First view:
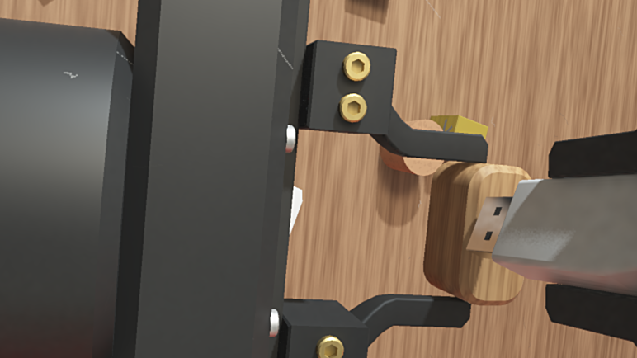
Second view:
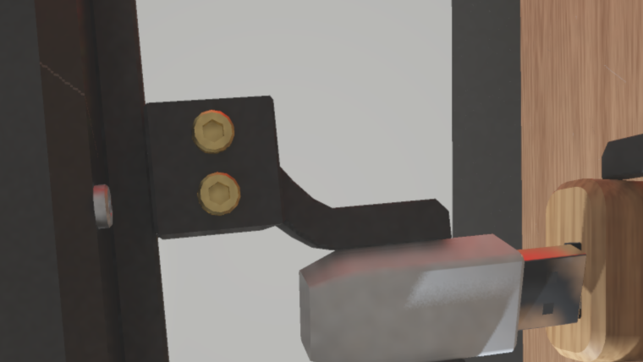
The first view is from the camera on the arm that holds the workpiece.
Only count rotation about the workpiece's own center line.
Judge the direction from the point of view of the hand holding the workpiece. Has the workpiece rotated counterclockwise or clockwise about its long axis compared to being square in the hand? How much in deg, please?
clockwise, 22 degrees

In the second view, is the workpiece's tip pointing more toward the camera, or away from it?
away
